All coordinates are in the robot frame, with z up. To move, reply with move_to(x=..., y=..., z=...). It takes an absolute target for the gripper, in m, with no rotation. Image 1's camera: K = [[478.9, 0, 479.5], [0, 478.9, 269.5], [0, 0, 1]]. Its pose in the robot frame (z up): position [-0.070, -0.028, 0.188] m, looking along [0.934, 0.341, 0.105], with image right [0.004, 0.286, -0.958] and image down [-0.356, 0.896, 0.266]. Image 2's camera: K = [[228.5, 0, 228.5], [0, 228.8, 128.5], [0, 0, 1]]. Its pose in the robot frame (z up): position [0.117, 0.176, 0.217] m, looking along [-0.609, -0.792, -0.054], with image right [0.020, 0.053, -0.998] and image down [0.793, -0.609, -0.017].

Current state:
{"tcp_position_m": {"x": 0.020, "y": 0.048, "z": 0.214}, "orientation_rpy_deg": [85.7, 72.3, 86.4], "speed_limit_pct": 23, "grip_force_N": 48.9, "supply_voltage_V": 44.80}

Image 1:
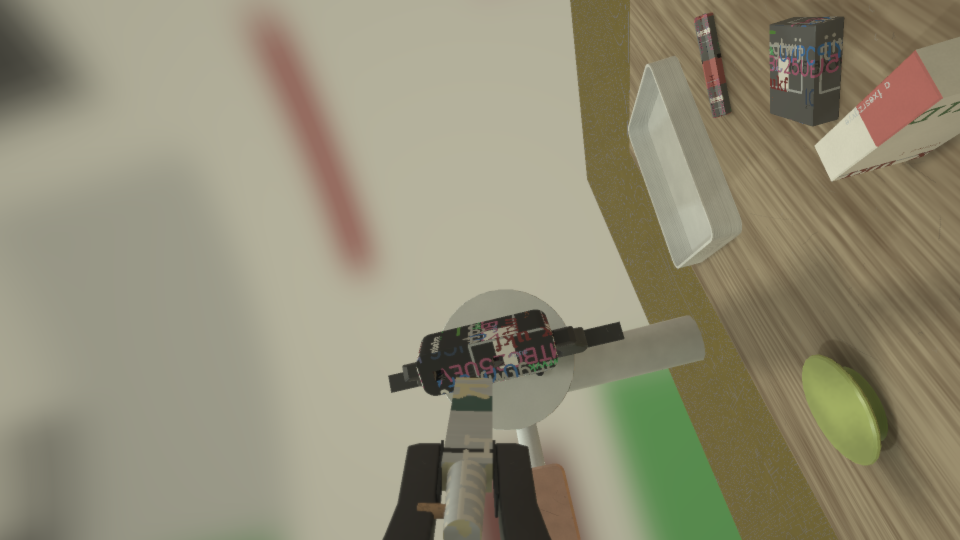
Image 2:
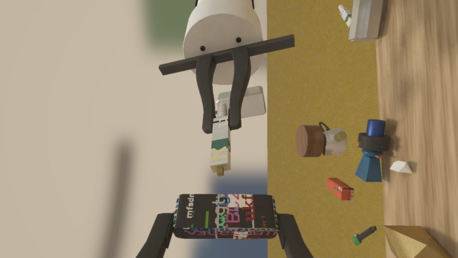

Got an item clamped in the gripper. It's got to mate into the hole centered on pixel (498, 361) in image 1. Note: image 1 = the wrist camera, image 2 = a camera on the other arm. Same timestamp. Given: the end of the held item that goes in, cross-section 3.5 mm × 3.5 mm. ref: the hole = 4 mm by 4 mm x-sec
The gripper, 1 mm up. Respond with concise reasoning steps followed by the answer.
Now at {"x": 0.020, "y": 0.048, "z": 0.214}
Move by {"x": 0.000, "y": 0.000, "z": 0.001}
x: 0.020 + 0.000 = 0.020
y: 0.048 + 0.000 = 0.048
z: 0.214 + 0.001 = 0.215
Answer: move_to(x=0.020, y=0.048, z=0.215)
